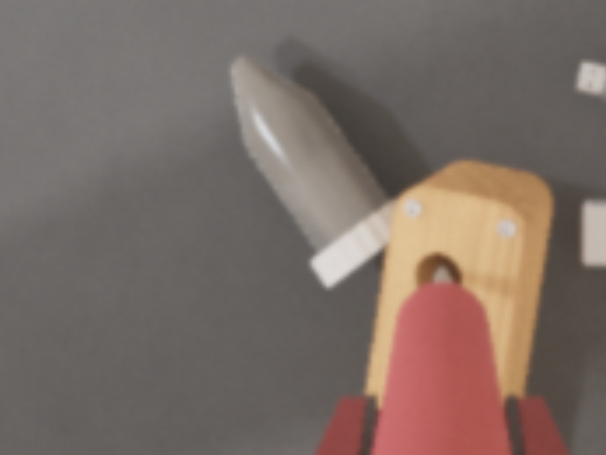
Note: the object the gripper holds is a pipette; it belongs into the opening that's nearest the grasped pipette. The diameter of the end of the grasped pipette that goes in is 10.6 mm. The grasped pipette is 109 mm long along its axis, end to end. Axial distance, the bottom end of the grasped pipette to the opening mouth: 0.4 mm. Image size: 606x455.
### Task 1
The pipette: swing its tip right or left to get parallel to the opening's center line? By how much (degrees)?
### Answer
right, 15 degrees
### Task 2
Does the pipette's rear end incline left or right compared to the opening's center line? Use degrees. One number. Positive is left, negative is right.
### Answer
-15
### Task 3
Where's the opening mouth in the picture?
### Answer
[438, 277]
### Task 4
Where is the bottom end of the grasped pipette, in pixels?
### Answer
[442, 271]
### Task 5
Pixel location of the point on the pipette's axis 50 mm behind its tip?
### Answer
[442, 351]
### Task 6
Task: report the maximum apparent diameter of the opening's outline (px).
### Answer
52 px
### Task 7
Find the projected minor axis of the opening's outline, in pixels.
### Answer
47 px
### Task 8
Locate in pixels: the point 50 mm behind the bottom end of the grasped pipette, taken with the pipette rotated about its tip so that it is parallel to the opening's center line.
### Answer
[371, 347]
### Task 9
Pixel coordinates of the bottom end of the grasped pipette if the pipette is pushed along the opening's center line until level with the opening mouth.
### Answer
[443, 271]
